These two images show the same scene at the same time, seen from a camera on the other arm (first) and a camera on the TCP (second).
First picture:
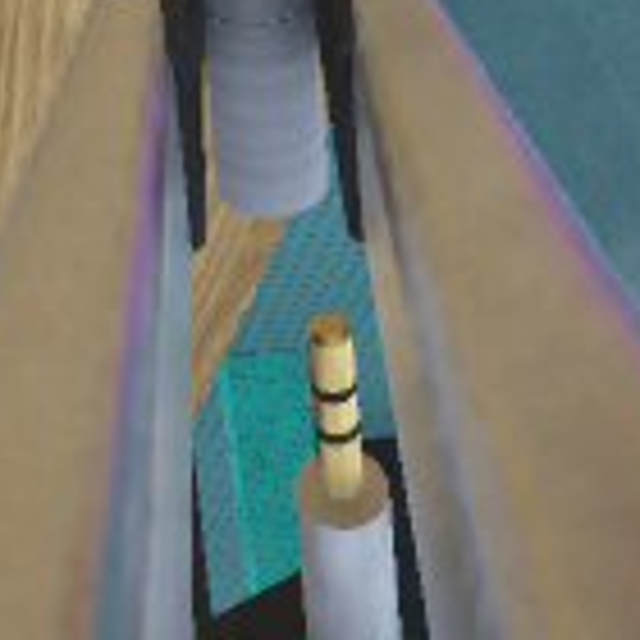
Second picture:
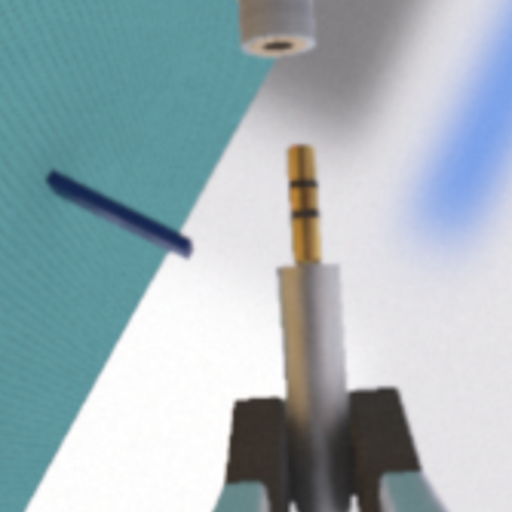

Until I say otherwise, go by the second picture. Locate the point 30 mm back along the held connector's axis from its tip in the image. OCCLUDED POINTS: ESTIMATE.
(316, 407)
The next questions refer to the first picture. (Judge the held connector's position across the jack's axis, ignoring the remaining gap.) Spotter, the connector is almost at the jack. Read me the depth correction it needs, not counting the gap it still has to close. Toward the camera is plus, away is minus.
-1 mm
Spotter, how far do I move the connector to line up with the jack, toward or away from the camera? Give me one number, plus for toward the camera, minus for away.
-1 mm
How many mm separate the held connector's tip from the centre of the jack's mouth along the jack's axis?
11 mm
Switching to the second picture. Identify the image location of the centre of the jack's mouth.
(278, 45)
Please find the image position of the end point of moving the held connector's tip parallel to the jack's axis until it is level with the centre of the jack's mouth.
(294, 52)
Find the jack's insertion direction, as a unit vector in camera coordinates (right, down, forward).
[-0.05, -0.99, 0.13]
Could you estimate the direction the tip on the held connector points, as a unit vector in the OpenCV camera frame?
[-0.05, -0.99, 0.13]
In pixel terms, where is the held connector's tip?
(300, 145)
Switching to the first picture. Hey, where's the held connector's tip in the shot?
(328, 324)
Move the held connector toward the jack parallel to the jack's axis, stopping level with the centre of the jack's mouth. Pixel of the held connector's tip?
(317, 189)
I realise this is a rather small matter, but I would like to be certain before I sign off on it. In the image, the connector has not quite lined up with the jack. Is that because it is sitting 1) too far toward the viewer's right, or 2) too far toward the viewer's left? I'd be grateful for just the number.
1
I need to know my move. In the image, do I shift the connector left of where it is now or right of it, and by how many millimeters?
Left of it, 3 mm
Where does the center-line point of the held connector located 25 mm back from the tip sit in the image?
(351, 611)
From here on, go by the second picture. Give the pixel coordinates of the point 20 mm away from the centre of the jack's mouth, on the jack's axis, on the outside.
(288, 218)
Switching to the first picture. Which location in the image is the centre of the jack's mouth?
(271, 180)
